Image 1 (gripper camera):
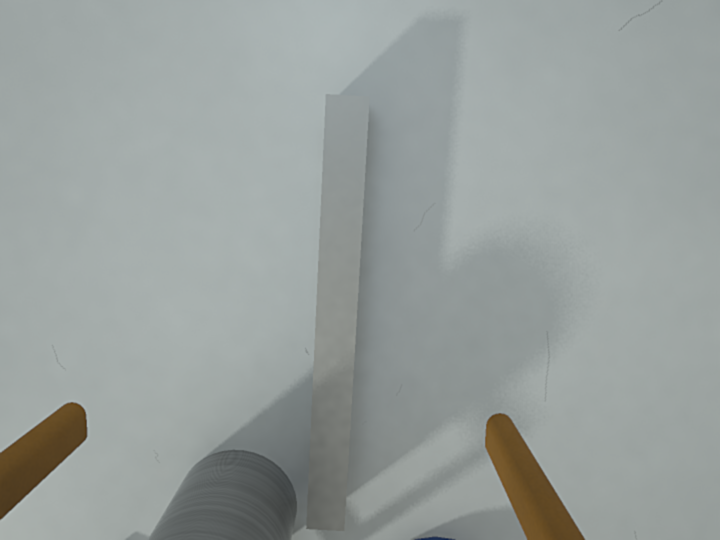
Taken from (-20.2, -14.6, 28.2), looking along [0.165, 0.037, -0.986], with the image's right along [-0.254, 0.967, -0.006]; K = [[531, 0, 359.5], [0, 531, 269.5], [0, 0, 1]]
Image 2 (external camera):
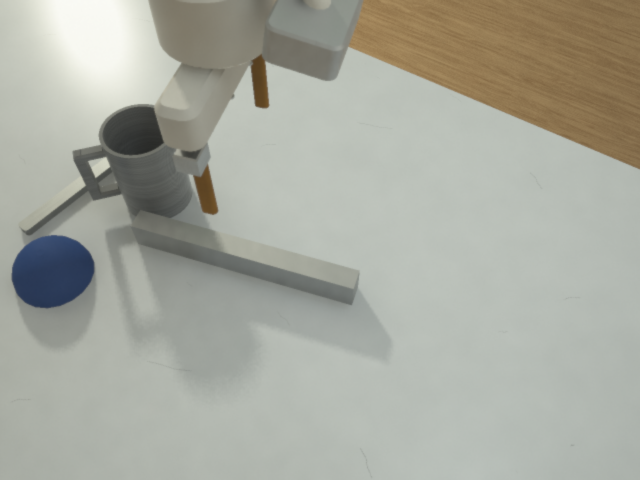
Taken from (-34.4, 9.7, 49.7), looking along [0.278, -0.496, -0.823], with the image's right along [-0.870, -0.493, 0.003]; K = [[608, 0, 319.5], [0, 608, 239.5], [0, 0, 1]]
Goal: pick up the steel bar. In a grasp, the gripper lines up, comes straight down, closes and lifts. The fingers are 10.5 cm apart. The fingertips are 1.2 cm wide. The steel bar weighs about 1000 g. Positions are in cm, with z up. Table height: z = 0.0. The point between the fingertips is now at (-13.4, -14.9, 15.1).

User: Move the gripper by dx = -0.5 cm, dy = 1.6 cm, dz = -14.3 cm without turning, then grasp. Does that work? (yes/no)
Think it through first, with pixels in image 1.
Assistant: Open fingertips: (256, 299) and (455, 304)
Their height above the table: 0.8 cm
Way in: clear.
The fingers overlap it by 2.2 cm from their tips.
Width at the pads: 2.0 cm
Once gripped, the pads press on it head-on.
Weight: about 1000 g
Center of mass: (337, 320), 0.8 cm horizontally from the middle of where it's gripped
The pads can hold that.
Answer: yes
